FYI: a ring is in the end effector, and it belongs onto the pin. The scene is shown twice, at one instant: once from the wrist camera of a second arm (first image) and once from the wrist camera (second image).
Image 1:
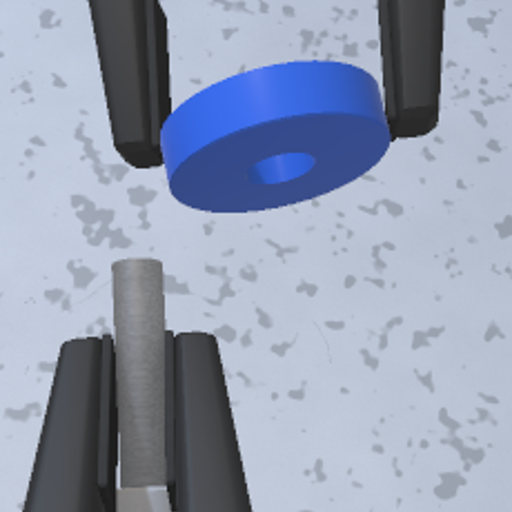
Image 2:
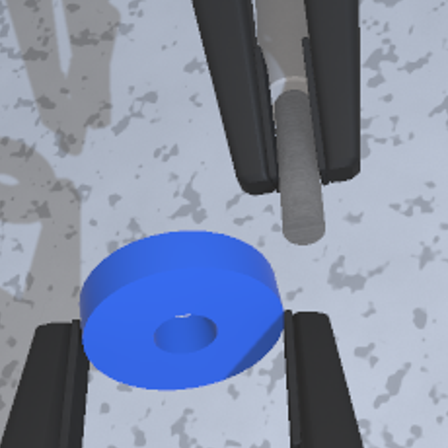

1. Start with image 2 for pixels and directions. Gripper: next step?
Swing the ring's tail end 9° left, pivoting on its leading end. Shift the ring 23.1 mm right and 2.2 mm to the near side. Then slide it straight on.

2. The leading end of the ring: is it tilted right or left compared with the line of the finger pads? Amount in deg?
9° left

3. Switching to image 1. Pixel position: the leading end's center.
(280, 169)

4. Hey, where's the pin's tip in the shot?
(137, 264)

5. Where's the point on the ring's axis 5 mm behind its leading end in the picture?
(273, 139)

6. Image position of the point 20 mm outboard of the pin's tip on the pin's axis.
(131, 142)

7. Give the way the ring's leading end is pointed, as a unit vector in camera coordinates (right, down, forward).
[0.19, 0.97, -0.14]

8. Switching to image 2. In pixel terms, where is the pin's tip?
(304, 230)

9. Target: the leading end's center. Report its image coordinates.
(179, 298)

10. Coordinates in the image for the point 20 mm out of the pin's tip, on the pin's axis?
(311, 316)

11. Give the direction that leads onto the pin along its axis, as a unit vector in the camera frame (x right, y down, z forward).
[-0.04, -0.84, 0.54]

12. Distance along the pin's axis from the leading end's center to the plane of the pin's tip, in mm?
13.5 mm

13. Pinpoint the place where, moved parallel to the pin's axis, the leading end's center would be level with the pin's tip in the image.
(180, 241)

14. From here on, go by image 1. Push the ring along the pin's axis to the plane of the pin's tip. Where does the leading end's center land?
(285, 253)

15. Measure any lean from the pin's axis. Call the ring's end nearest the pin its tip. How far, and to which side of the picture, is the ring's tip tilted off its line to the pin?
8° to the right

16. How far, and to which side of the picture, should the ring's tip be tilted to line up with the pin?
8° to the left

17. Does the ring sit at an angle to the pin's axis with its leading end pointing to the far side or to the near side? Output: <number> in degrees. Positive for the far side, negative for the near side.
-2

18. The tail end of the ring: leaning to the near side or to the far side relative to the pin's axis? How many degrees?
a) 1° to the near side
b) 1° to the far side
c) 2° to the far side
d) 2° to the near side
c
